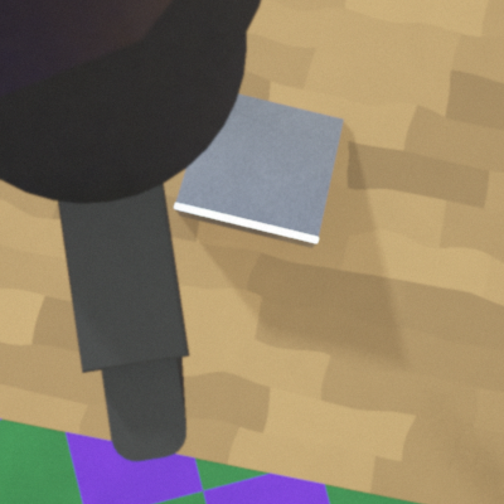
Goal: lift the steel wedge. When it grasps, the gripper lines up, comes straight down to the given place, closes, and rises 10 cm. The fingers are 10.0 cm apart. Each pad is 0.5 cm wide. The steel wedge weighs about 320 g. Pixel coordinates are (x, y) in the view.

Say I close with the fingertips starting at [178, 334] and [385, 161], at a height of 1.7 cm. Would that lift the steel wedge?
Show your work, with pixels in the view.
Way in: clear.
The fingers overlap it by 1.0 cm from their tips.
They meet a corner or a slope.
That's too steep for friction to hold.
Answer: No
